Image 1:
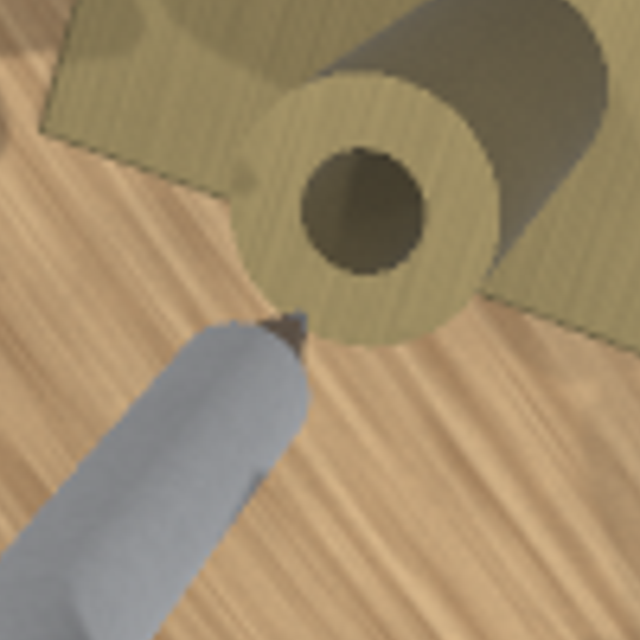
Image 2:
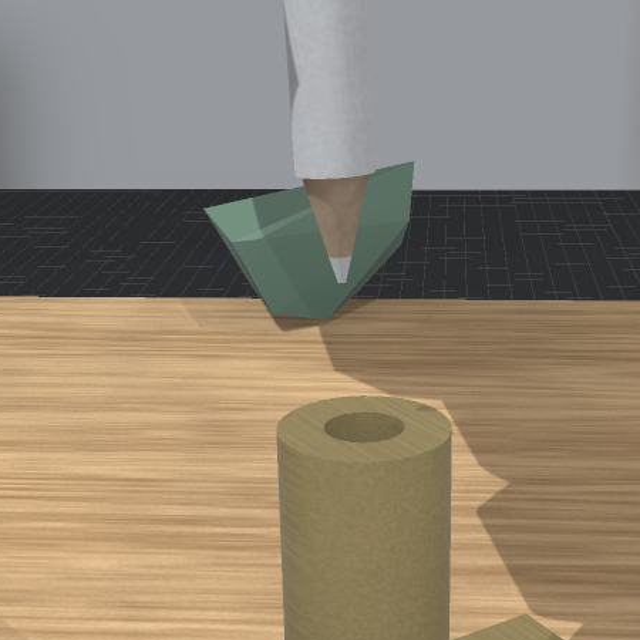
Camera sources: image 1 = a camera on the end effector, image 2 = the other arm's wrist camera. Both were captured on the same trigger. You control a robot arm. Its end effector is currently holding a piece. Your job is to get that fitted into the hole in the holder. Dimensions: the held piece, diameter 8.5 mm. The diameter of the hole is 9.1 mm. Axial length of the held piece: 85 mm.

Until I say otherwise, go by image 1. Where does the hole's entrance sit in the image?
[362, 212]
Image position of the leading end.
[300, 316]
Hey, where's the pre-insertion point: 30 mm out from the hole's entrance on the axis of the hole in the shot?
[229, 340]
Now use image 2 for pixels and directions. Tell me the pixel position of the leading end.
[341, 282]
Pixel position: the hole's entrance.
[364, 426]
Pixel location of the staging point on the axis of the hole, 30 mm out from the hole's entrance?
[360, 160]
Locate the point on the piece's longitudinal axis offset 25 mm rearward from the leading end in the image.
[327, 45]
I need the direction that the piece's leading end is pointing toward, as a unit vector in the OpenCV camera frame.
[0.06, 0.96, 0.28]
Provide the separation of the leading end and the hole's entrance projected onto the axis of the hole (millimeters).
16 mm
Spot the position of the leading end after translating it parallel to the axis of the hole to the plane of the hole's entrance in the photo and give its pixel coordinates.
[344, 422]
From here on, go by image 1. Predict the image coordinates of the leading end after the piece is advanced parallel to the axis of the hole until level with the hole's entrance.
[366, 249]
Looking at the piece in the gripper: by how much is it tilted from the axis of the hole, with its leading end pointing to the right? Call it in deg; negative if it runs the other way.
+1.7
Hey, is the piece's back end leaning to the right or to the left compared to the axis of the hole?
left
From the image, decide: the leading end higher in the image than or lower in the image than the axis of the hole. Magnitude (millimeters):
lower, 3 mm
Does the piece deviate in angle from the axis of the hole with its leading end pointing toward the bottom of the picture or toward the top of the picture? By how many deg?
up, 4.2°
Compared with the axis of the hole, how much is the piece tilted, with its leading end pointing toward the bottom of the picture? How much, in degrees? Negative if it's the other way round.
-4.2
